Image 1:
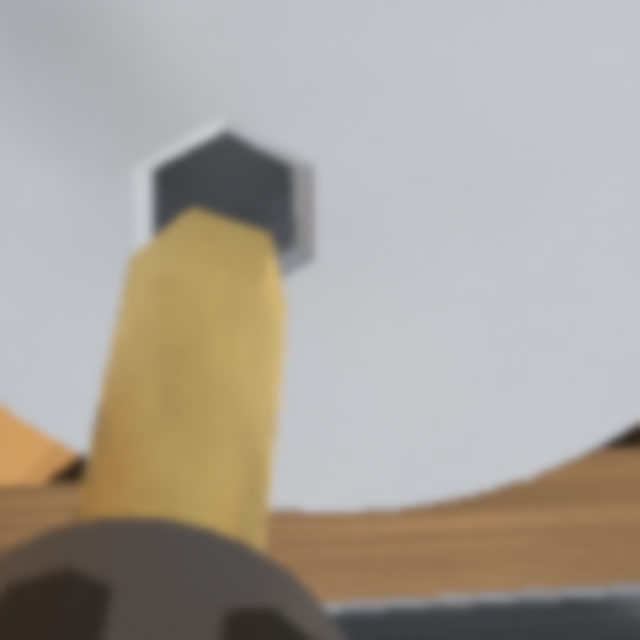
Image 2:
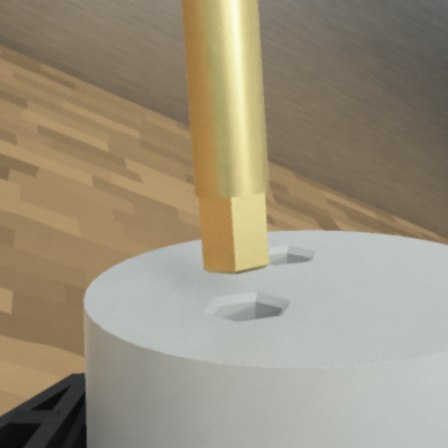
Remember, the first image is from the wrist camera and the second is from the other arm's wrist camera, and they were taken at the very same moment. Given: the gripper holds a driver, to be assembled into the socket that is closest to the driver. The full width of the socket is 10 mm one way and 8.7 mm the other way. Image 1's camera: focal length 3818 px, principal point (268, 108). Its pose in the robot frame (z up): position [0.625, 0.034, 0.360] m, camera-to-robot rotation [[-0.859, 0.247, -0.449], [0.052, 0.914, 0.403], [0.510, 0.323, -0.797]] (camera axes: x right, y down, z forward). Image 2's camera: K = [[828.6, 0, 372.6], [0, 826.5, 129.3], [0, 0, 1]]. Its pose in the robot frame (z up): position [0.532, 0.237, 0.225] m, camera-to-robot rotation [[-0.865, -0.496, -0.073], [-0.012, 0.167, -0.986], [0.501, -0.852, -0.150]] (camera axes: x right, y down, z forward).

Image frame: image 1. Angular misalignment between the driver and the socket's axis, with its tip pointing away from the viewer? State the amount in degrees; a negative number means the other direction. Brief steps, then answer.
If it were straight, the driver would be seen about 23° from end-on
It's seen about 22° from end-on
Its tail end leans 23 - 22 = 1° toward the viewer, so its tip points away from the viewer
=> 1
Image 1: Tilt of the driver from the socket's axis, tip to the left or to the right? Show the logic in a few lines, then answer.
Tip at (209, 279)
30 mm back along its center line: (174, 501)
If it were straight, that would be at (215, 514)
The difference has a component of 40.8 px to the left
At about 19.69 px/mm, that's 40.8 / 19.69 = 2.1 mm
Its tail end leans asin(2.1 / 30) = 4° that way, so its tip points to the right
=> Right
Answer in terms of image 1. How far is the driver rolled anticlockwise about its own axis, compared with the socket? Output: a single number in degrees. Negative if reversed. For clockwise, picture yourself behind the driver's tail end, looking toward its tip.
12
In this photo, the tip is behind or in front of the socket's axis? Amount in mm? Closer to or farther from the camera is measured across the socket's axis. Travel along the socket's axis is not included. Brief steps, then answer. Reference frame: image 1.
Image 1: tip at (209, 279), socket at (224, 214)
Image 2: tip at (237, 266), socket at (247, 306)
Let g be the gap along the axis, d the offset away from image 1's camera, and s the offset to the right in image 1
s ≈ -1.1 mm
In image 1 it looks 3.8 mm out along the axis: 0.38 g + 0.92 d + 0.01 s = 3.8
In image 2 it looks 5.2 mm out along the axis: 0.95 g - 0.32 d - 0.06 s = 5.2
Solving: g = 6.0 mm, d = 1.7 mm
=> 1.7 mm behind
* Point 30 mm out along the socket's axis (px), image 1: (233, 434)
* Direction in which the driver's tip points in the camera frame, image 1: [0.04, -0.33, 0.94]
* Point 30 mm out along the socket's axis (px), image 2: (247, 83)
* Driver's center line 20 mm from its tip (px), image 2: (227, 115)
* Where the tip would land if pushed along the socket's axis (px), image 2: (237, 309)
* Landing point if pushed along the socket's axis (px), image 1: (207, 240)
